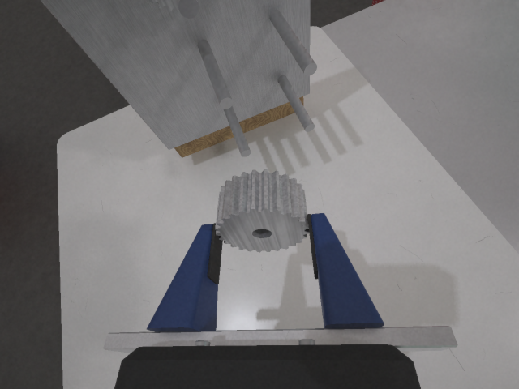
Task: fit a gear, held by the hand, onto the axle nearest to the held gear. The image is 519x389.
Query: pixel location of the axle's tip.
[226, 103]
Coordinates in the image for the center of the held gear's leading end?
[261, 197]
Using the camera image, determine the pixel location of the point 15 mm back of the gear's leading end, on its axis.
[261, 222]
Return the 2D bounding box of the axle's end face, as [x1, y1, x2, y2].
[219, 97, 233, 109]
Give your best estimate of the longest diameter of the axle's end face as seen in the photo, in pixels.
14
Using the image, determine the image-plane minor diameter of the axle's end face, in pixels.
11
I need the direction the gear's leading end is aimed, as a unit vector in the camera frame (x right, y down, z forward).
[0.01, -0.82, 0.57]
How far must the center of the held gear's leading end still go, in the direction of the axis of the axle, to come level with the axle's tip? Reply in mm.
71.0 mm
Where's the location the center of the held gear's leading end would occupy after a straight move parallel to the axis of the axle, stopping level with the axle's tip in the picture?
[225, 103]
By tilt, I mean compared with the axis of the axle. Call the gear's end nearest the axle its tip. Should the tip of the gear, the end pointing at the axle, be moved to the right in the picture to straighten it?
No
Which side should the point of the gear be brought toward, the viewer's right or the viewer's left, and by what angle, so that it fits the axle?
The viewer's left, 17°
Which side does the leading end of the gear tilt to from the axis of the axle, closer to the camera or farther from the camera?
farther
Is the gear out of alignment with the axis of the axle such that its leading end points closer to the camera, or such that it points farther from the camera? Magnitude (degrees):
11° farther
